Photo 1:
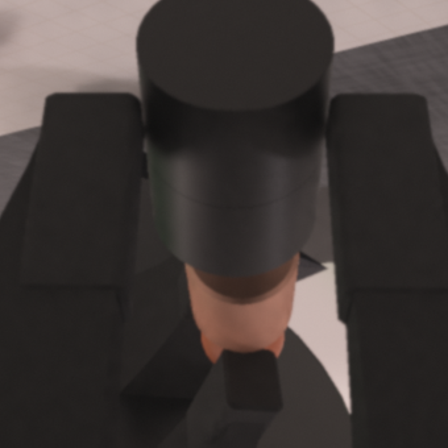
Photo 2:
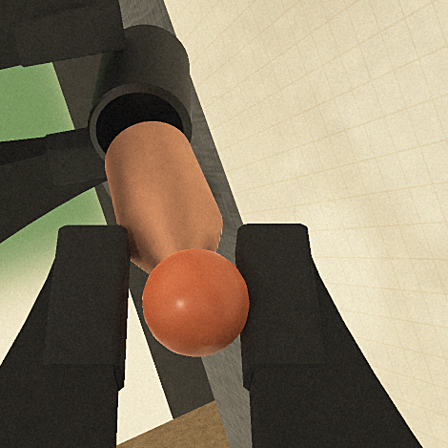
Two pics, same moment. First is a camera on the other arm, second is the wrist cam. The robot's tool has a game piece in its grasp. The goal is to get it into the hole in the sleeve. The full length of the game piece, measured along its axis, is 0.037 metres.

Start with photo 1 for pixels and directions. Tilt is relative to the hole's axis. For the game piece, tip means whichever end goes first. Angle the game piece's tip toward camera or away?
away
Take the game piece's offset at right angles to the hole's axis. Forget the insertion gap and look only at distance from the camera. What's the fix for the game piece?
Move it toward the camera.
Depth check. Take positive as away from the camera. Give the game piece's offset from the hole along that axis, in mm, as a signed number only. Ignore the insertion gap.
+2
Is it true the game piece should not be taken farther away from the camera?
Yes
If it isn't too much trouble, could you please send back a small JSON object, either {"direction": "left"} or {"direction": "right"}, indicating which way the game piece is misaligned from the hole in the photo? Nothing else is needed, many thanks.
{"direction": "right"}
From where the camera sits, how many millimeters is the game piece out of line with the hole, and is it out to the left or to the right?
1 mm, to the right
